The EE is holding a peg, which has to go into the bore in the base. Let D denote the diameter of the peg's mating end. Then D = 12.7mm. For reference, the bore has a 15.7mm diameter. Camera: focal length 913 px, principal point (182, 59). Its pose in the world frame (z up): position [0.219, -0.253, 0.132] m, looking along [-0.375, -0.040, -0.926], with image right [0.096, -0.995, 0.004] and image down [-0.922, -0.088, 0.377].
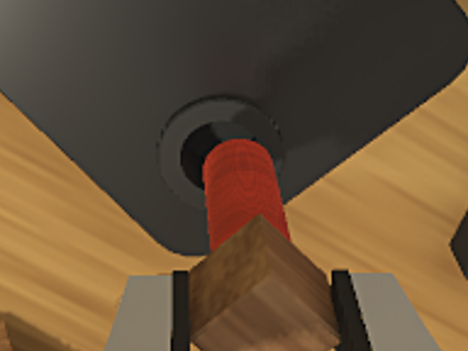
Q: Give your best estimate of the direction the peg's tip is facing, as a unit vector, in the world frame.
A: [0.00, 0.02, -1.00]
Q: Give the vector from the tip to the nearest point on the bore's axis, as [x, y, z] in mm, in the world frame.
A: [-2.9, 2.5, 0.0]
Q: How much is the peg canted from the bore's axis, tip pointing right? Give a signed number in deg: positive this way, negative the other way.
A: -1
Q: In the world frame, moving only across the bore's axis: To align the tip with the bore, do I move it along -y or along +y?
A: +y
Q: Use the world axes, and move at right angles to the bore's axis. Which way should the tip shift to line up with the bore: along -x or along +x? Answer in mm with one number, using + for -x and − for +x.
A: 2.9
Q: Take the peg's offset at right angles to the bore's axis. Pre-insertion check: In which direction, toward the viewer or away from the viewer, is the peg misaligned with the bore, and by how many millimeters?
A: Toward the viewer, 2.4 mm
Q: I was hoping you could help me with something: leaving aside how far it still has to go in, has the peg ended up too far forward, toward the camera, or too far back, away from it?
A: forward
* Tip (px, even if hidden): (237, 165)
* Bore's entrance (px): (220, 157)
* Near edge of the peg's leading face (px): (235, 143)
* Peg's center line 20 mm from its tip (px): (247, 225)
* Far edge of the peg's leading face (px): (239, 186)
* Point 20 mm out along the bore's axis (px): (225, 213)
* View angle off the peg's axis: 29 degrees
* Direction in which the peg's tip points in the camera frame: [-0.02, -0.38, 0.92]
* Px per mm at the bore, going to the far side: 4.6
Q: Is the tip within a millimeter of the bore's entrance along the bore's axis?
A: No
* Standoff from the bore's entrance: 7.9 mm
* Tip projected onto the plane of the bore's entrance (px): (235, 145)
